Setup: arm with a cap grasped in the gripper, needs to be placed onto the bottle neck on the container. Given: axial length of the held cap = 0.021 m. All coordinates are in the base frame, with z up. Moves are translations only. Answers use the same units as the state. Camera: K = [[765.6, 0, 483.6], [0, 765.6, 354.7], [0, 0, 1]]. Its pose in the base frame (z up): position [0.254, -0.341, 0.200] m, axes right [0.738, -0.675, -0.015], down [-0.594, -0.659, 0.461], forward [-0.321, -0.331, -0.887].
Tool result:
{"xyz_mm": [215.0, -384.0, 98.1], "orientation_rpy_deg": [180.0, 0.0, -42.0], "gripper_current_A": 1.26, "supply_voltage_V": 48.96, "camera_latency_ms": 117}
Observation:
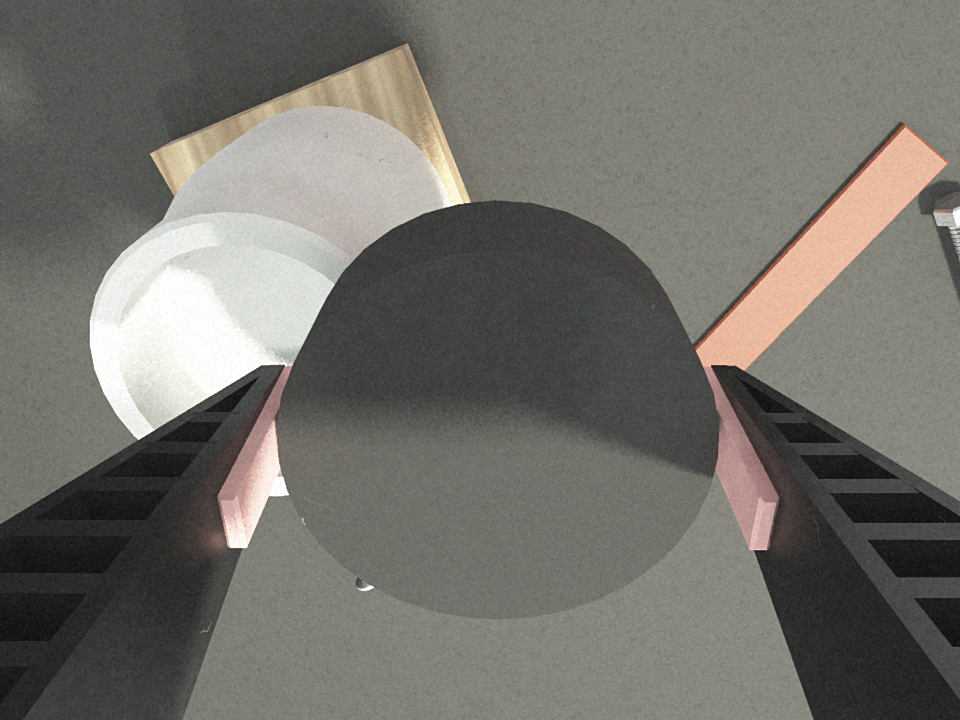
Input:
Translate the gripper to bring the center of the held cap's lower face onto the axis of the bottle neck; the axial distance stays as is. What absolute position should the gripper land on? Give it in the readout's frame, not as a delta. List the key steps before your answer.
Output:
Now at [215.0, -384.0, 98.1]
Move by [-31.2, 27.1, 0.0]
x: 215.0 - 31.2 = 183.8
y: -384.0 + 27.1 = -356.9
z: 98.1 + 0.0 = 98.1
So: [183.8, -356.9, 98.1]
